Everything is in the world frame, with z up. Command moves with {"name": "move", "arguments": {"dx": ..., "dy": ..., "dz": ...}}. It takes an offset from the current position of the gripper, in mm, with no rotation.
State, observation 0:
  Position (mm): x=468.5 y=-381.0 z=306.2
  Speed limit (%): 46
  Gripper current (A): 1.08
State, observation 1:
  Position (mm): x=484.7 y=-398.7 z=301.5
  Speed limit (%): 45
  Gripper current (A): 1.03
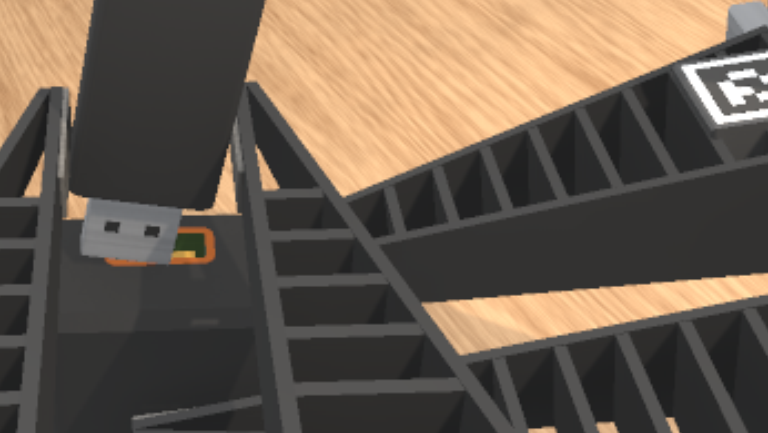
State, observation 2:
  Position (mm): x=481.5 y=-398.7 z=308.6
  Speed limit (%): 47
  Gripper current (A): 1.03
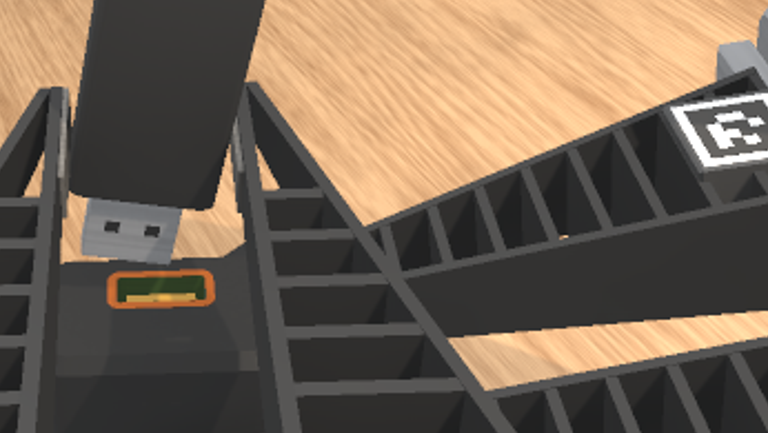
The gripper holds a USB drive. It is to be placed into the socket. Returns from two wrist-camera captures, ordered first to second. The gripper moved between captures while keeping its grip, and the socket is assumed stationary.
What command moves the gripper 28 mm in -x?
{"name": "move", "arguments": {"dx": -28.0, "dy": 0.0, "dz": 0.0}}
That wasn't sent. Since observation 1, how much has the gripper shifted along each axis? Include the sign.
x=-3.2 y=0.0 z=7.1
